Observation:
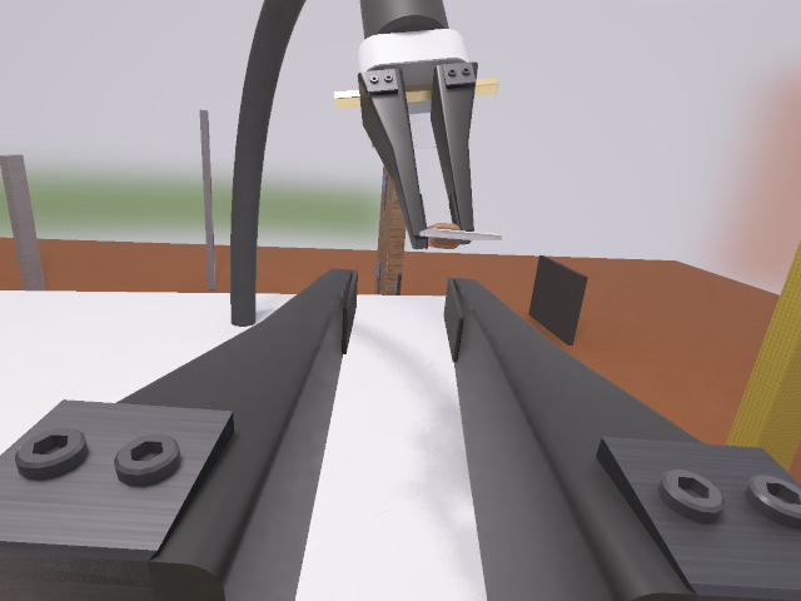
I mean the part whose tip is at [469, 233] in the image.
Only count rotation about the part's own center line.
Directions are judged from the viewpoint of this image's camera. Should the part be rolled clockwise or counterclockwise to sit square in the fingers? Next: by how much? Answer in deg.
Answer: 11° counterclockwise
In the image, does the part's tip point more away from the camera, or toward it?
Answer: Toward
